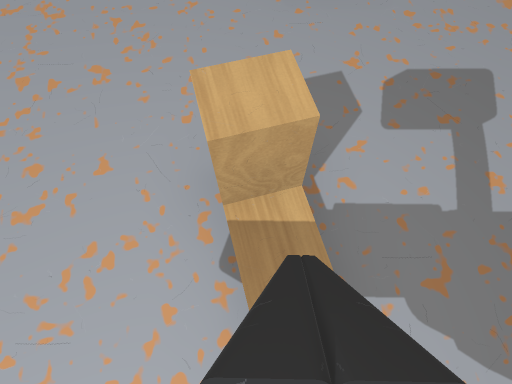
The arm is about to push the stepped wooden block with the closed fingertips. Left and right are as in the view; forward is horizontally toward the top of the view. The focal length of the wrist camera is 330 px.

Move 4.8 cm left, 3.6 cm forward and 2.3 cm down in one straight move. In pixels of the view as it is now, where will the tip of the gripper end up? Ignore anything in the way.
(180, 199)

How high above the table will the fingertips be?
2.3 cm

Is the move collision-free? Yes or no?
Yes

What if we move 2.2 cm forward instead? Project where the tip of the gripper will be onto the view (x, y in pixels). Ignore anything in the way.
(296, 207)

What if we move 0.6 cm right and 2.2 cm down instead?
(309, 281)

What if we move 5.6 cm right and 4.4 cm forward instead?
(438, 154)

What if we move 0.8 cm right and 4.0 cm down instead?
(307, 288)

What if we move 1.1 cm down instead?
(296, 275)
